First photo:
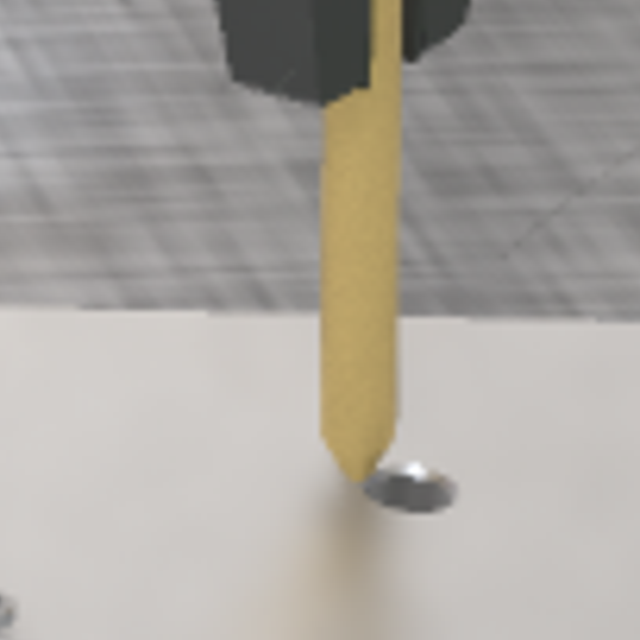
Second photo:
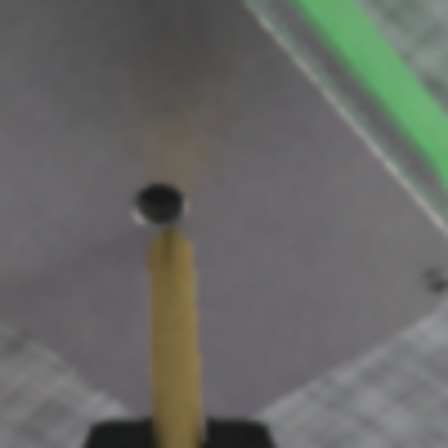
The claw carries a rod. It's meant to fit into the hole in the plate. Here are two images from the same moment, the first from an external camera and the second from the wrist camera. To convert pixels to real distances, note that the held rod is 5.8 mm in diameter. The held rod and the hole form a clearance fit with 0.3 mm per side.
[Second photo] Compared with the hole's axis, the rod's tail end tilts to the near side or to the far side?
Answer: far side
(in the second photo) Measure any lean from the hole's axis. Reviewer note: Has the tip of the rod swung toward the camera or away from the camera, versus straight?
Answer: The tip has swung 5° toward the camera.
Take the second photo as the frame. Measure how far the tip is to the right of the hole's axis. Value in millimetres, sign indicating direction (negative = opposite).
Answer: 1.4
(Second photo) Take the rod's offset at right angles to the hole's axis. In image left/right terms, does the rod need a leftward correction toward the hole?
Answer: Yes
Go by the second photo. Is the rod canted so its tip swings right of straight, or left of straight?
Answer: Left
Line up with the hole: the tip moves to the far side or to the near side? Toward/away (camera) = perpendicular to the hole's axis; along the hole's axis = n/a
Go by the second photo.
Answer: near side
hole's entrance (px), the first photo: [411, 489]
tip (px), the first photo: [357, 474]
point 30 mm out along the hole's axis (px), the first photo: [455, 121]
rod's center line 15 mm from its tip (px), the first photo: [359, 291]
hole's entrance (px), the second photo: [159, 206]
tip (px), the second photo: [169, 232]
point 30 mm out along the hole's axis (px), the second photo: [156, 371]
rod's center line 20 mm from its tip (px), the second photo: [174, 347]
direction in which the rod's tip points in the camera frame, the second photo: [-0.03, -0.81, 0.59]
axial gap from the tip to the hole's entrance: 0.3 mm
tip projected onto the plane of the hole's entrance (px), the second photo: [169, 231]
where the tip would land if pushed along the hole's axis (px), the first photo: [357, 477]
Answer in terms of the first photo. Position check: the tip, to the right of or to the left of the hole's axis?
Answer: left
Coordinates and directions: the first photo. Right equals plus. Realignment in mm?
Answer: 4.1 mm
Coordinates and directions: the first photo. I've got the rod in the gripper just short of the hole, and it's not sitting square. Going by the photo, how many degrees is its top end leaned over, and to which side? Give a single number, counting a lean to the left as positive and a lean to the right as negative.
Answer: 5°
